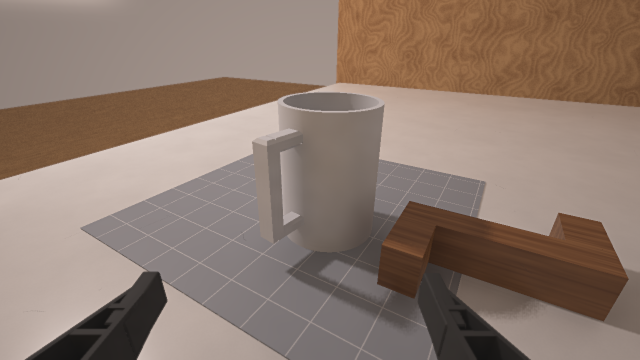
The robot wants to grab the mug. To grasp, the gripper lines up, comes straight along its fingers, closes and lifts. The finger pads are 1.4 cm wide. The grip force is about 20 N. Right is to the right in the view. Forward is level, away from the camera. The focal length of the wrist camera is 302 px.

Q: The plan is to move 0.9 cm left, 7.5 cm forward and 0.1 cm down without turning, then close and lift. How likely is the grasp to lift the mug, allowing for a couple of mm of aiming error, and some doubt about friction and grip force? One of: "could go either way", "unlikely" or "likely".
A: likely

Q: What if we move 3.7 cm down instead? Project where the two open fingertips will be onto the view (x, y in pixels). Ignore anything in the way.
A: [181, 347] and [407, 348]

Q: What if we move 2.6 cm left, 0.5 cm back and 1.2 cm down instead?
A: [102, 317] and [356, 318]

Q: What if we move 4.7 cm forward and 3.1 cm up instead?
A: [194, 170] and [401, 172]

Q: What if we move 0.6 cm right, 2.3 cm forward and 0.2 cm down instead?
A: [200, 254] and [417, 255]

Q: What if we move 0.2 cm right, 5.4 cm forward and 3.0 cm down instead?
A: [218, 256] and [388, 257]

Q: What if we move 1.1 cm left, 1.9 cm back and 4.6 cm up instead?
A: [59, 213] and [425, 216]

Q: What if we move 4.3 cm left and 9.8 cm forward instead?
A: [168, 180] and [317, 182]
